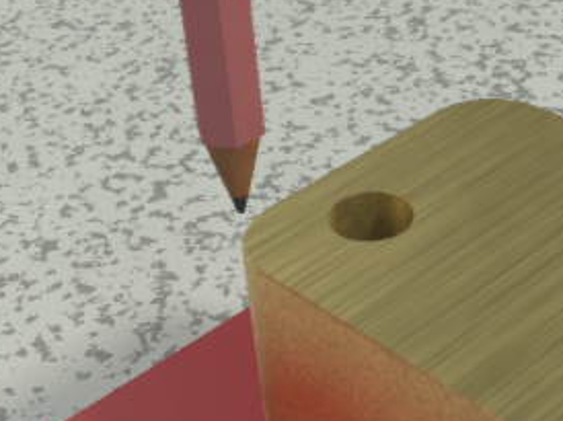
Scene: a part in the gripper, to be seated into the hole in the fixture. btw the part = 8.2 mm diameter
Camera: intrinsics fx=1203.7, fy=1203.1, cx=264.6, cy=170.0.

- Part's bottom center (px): (241, 211)
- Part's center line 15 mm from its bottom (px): (227, 98)
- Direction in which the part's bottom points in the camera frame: [0.10, 0.85, 0.51]
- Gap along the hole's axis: 10 mm
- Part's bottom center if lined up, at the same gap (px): (365, 148)
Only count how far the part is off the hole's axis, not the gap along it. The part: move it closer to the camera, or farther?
Farther
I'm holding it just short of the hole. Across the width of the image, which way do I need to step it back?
To the right.
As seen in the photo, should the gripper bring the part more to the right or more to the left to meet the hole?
It should bring it more to the right.
